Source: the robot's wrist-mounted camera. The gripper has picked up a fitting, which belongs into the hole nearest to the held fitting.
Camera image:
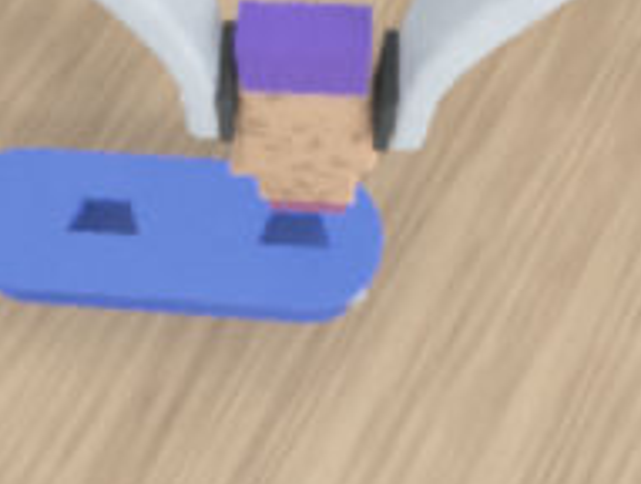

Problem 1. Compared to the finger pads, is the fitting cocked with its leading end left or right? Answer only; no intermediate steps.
right
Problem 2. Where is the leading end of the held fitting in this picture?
[308, 195]
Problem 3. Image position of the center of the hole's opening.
[295, 228]
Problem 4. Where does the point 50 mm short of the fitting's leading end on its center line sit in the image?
[306, 99]
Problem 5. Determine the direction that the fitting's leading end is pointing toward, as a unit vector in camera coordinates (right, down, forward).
[0.08, 0.35, 0.93]
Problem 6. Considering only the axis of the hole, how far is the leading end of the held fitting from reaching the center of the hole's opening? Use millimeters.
Can't tell exactly from nearly end-on: probably 16 to 37 mm. A side view would help.
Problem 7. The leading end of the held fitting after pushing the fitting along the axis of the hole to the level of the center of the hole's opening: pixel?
[306, 222]
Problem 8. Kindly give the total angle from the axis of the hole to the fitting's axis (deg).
2°
